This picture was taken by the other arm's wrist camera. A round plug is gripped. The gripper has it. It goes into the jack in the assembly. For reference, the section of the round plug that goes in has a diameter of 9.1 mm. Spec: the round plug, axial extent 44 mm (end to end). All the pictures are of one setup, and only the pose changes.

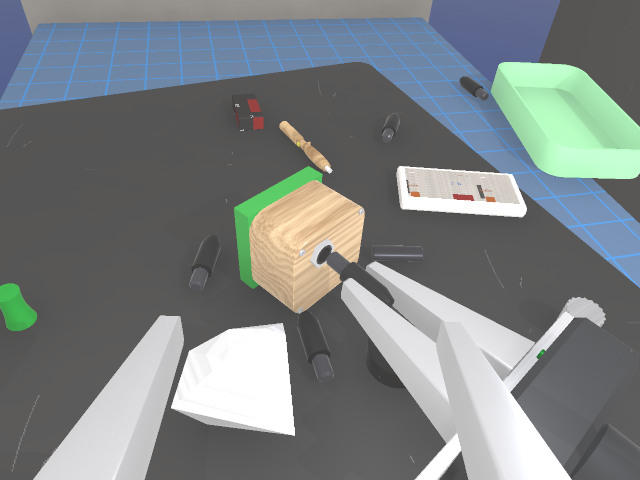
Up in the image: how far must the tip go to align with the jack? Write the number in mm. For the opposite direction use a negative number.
-1.1

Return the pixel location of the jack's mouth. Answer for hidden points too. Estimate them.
(324, 254)

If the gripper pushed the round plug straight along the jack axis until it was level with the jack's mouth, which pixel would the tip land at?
(324, 252)

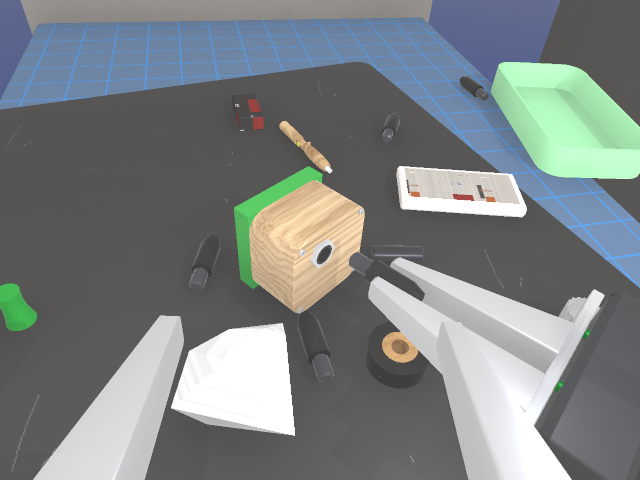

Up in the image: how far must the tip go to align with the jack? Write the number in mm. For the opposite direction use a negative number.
-7.2

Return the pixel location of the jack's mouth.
(324, 254)

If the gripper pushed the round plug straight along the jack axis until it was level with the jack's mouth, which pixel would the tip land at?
(328, 242)
